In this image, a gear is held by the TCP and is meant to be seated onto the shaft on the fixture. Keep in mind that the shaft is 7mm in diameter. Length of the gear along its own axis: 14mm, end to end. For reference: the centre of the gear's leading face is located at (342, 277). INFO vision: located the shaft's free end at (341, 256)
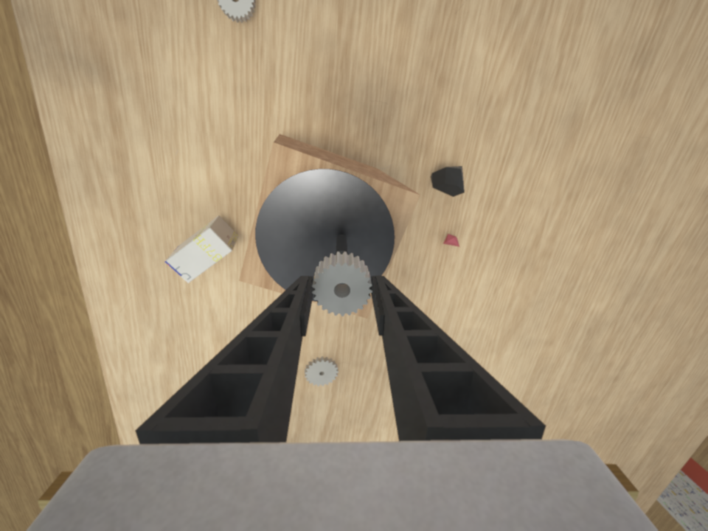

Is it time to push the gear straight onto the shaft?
Yes. It's lined up and straight, so push it straight on.
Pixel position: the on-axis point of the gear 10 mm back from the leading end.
(342, 286)
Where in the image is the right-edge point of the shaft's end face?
(347, 256)
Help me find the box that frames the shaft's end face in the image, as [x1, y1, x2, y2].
[335, 250, 347, 262]
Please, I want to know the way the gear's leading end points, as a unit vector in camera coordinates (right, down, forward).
[-0.02, -0.37, 0.93]
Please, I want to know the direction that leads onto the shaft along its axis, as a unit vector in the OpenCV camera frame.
[-0.02, -0.36, 0.93]
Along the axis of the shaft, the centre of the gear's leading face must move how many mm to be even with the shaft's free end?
29.0 mm
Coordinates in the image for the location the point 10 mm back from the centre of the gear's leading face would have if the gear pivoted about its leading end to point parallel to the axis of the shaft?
(342, 286)
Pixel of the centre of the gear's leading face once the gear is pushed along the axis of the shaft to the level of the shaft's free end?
(342, 256)
